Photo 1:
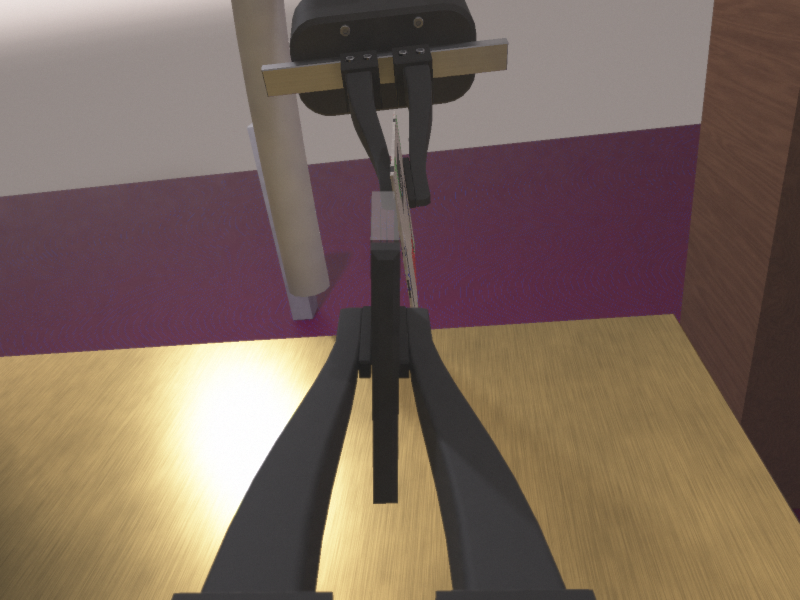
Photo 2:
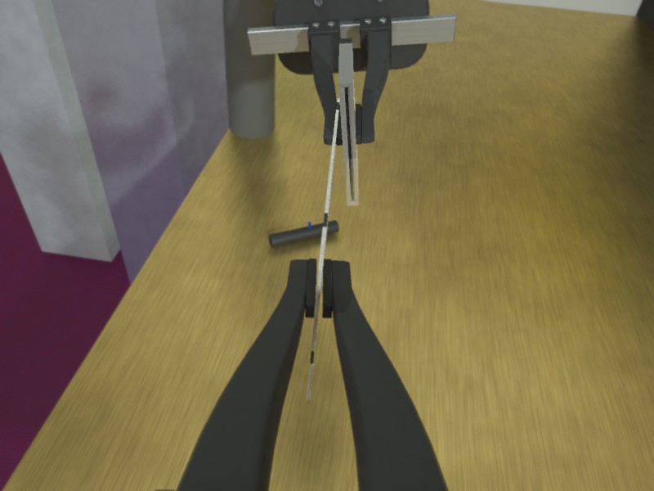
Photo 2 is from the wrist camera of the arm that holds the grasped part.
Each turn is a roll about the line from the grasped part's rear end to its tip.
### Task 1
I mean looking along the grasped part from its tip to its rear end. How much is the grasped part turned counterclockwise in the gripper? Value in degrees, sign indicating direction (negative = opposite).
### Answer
3
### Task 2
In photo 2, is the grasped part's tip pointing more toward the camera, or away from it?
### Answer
away
